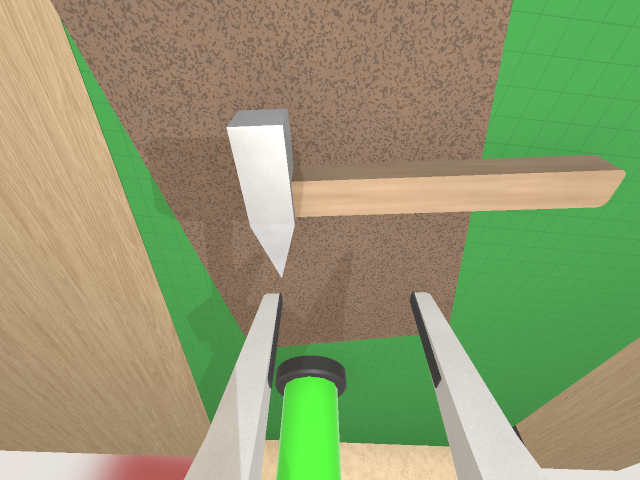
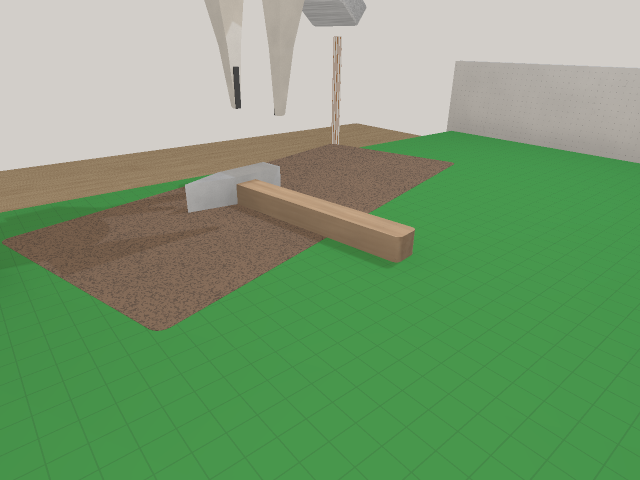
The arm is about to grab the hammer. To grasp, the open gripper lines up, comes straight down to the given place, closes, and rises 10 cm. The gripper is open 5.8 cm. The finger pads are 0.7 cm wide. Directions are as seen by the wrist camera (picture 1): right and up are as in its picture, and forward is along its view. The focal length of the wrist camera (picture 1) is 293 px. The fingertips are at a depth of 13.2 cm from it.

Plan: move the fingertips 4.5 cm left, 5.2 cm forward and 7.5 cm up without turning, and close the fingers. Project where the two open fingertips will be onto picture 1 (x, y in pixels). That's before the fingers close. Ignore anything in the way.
(221, 161) and (313, 160)

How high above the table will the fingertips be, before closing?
1.1 cm

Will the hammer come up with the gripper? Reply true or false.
true

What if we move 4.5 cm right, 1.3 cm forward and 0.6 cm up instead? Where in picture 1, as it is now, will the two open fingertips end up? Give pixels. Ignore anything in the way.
(375, 279) and (492, 278)

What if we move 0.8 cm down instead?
(282, 313) and (410, 312)

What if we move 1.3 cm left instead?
(253, 297) and (381, 296)

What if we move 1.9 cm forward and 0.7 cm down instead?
(286, 303) and (399, 302)

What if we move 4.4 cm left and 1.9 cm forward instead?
(202, 289) and (314, 289)

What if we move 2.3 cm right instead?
(333, 297) and (462, 296)

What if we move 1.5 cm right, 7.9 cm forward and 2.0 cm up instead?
(316, 248) and (397, 247)
